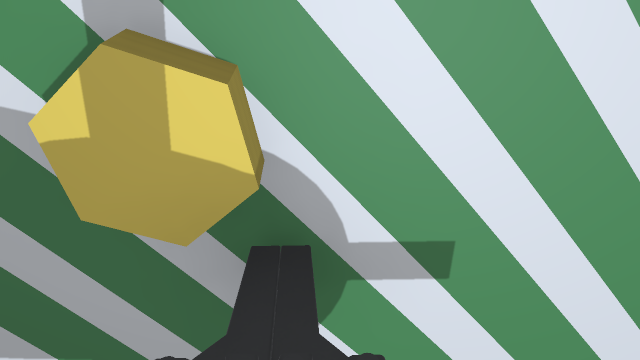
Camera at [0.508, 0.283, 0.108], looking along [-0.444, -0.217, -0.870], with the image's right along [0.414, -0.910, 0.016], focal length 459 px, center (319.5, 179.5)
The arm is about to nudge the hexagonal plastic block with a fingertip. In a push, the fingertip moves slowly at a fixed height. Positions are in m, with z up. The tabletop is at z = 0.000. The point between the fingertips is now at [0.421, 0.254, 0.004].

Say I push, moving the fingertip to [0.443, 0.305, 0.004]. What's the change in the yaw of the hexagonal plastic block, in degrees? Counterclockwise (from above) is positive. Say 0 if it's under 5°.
-43
